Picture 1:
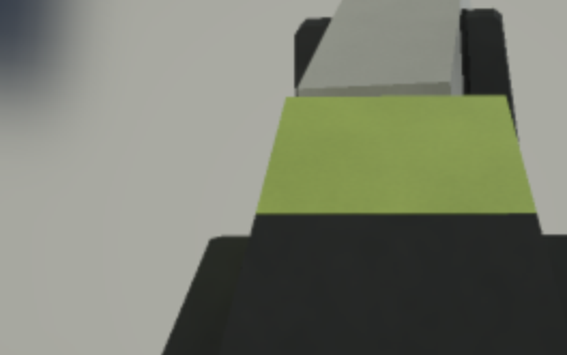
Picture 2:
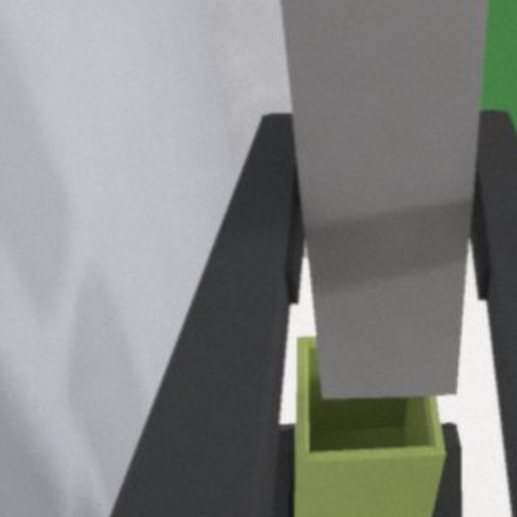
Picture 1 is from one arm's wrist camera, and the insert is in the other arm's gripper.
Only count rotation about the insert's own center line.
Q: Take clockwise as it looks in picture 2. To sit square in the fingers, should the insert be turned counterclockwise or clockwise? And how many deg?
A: 0°
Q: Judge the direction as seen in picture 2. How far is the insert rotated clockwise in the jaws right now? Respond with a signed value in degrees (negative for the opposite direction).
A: 0
